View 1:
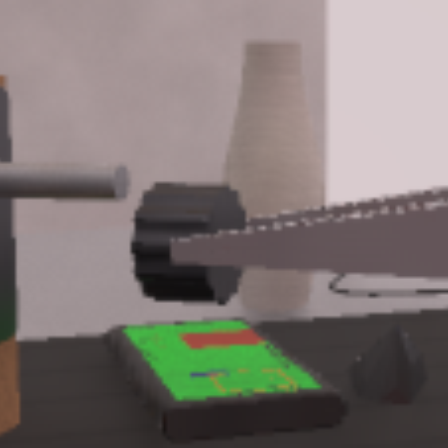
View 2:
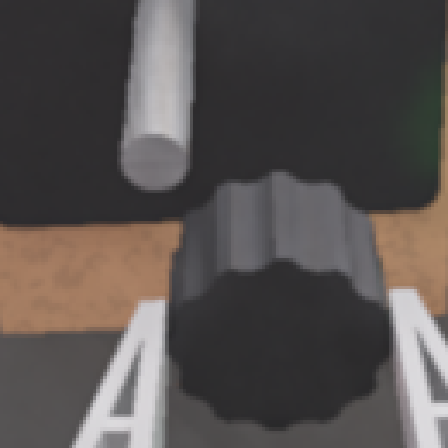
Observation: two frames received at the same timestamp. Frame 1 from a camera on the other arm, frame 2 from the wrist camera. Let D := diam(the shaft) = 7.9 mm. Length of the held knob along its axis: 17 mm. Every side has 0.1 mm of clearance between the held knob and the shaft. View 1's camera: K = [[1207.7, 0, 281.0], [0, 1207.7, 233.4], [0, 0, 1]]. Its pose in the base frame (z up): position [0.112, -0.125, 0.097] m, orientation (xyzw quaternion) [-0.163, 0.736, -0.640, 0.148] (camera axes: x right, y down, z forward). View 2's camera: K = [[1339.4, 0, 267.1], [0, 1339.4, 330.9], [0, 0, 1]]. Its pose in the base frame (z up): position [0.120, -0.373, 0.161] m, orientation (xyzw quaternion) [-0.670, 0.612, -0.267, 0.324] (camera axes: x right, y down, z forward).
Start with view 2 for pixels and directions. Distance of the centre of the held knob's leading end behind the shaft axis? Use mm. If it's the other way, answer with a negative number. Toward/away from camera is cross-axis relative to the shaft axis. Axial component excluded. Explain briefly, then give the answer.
View 2: leading end at (275, 260), shaft at (154, 162)
View 1: leading end at (156, 241), shaft at (121, 182)
Let g be the gap along the axis, d the offset away from view 2's camera, and s the offset to the right in view 2
s ≈ 15.0 mm
In view 2 it looks 11.0 mm out along the axis: 0.55 g + 0.83 d - 0.07 s = 11.0
In view 1 it looks 7.8 mm out along the axis: 0.9 g + 0.01 d + 0.43 s = 7.8
Solving: g = 1.3 mm, d = 13.6 mm
Answer: +13.6

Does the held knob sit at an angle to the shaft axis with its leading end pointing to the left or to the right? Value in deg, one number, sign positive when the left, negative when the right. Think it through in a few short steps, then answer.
Leading end at (275, 260)
10 mm back along its center line: (278, 311)
If it were straight, that would be at (278, 311)
The difference has a component of 0.0 px to the left
At about 8.31 px/mm, that's 0.0 / 8.31 = 0.0 mm
Its rear end leans asin(0.0 / 10) = 0° that way
Answer: 0

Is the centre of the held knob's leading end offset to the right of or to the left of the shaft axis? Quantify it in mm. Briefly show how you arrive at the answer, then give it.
Leading end at (275, 260), shaft at (154, 162)
Gap along the axis ≈ 1.3 mm
Pushed straight on, it lands at (275, 254)
Its miss has a component of 122.3 px to the right
Scale that way ≈ 8.13 px/mm
Offset = 122.3 / 8.13 = 15.0 mm
Answer: Right, 15.0 mm
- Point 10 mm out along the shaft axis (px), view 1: (165, 183)
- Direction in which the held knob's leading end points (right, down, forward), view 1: [-0.95, -0.03, 0.31]
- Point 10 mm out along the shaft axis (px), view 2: (150, 210)
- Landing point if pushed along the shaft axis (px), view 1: (150, 241)

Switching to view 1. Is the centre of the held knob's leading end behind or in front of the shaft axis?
Behind
